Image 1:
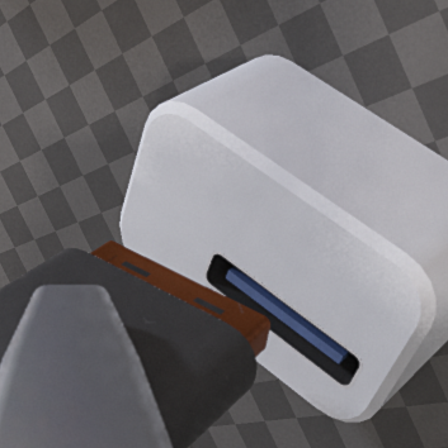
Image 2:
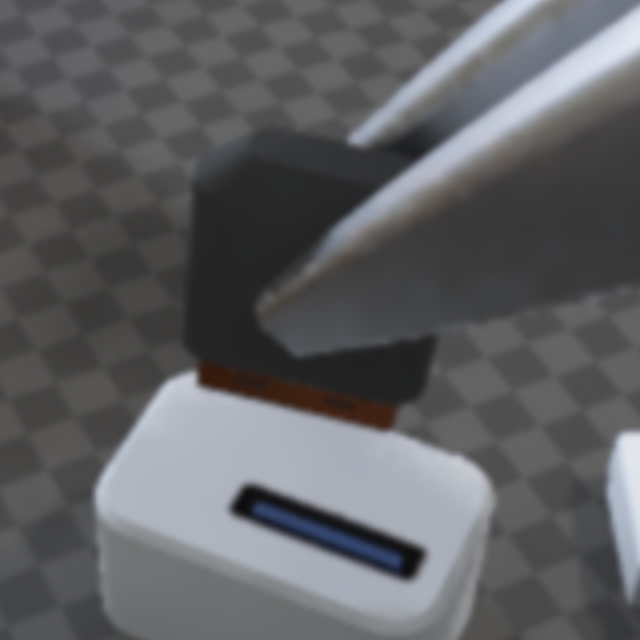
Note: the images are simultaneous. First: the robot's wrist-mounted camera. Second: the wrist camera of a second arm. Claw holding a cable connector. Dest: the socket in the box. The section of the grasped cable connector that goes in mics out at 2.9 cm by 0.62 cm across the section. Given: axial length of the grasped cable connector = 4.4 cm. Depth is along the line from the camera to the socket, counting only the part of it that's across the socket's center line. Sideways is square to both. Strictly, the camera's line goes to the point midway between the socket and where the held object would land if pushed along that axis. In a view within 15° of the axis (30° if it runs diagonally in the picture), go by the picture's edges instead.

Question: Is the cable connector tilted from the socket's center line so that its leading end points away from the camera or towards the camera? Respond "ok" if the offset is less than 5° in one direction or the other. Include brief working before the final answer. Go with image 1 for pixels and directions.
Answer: Leading end at [184, 293]
10 mm back along its center line: [143, 324]
If it were straight, that would be at [139, 323]
The difference has a component of 2.6 px towards the camera
At about 4.42 px/mm, that's 2.6 / 4.42 = 0.6 mm
Its back end leans asin(0.6 / 10) = 3° that way, so its leading end points away from the camera
Answer: ok
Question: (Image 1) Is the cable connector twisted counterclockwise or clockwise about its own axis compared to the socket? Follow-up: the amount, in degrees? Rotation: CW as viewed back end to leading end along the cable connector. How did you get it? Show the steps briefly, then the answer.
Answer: Across its leading end, its midline runs from [106, 254] to [269, 335]
Matched to the socket, that would run from [109, 239] to [264, 350]
So it's rolled about 11° counterclockwise
Answer: 11° counterclockwise
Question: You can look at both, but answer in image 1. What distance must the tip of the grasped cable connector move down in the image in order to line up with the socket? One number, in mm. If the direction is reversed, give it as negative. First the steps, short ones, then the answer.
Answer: Leading end at [184, 293], socket at [279, 318]
Gap along the axis ≈ 16.5 mm
Pushed straight in, it lands at [249, 248]
Its miss has a component of 74.1 px up in the image
Scale that way ≈ 6.34 px/mm
Offset = 74.1 / 6.34 = 11.7 mm
Answer: +11.7
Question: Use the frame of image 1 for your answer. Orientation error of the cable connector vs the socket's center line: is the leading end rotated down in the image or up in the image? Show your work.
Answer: Leading end at [184, 293]
10 mm back along its center line: [143, 324]
If it were straight, that would be at [139, 323]
The difference has a component of 2.5 px down in the image
At about 7.15 px/mm, that's 2.5 / 7.15 = 0.3 mm
Its back end leans asin(0.3 / 10) = 2° that way, so its leading end points up in the image
Answer: Up
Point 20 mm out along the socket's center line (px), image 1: [203, 378]
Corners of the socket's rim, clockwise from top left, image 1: [215, 250], [363, 361], [346, 388], [204, 279]
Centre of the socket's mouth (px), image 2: [327, 530]
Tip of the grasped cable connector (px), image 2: [297, 396]
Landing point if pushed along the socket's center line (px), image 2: [292, 470]
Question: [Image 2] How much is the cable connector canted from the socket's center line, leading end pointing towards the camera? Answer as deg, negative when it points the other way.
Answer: +1
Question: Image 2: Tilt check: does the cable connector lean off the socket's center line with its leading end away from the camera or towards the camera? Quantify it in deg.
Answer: 1° towards
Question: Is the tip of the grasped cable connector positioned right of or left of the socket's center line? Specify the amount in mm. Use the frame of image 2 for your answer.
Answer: 5.9 mm left
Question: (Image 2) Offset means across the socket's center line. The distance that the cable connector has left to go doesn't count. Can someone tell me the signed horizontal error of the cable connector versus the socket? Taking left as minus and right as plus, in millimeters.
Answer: -5.9 mm
